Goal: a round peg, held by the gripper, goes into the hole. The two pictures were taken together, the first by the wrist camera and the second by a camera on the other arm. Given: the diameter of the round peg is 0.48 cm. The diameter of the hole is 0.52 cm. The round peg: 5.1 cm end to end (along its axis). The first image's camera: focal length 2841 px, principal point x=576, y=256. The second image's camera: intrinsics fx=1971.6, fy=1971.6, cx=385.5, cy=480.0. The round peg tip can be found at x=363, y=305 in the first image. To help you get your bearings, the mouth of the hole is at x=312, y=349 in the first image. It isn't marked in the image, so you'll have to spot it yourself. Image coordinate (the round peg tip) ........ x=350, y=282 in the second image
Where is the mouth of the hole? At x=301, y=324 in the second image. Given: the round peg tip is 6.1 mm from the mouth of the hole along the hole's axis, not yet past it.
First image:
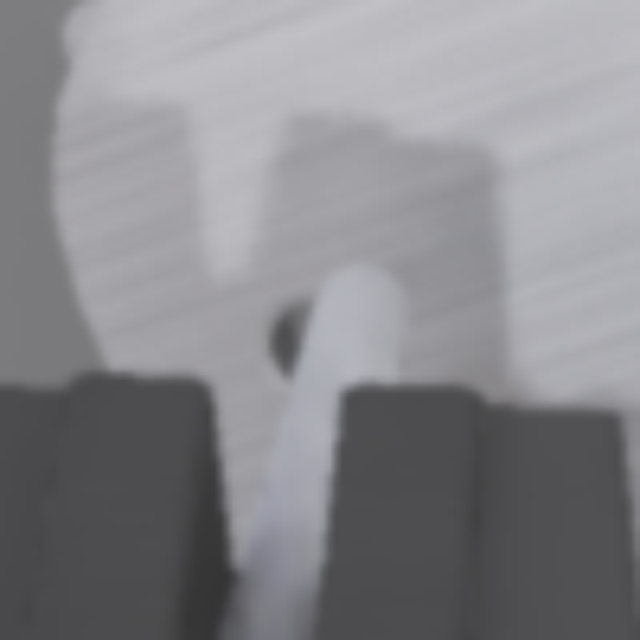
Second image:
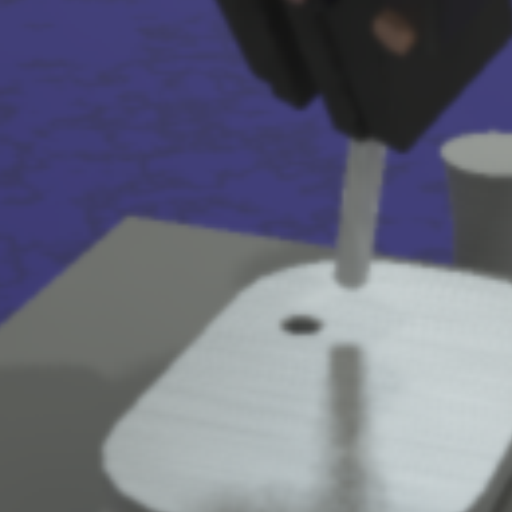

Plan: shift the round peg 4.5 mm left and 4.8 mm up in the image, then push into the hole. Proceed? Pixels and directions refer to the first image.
Not yet. That move goes the wrong way. Tilt the round peg's tail end 9 degrees left and 2 degrees up in the image, pivoting on its leading end. Shift the round peg 4.5 mm left and 4.8 mm down in the image. Then guide it straight in.
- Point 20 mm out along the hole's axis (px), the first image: x=209, y=480
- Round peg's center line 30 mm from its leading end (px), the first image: x=303, y=546
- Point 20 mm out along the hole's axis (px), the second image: x=302, y=187
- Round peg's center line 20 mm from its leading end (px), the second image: x=366, y=150
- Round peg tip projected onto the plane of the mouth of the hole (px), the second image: x=349, y=323
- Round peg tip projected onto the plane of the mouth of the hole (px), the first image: x=389, y=271
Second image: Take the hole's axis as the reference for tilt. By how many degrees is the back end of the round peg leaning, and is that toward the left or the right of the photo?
5°, toward the right.
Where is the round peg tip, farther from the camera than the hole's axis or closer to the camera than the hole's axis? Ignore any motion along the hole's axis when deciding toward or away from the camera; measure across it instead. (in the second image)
Farther
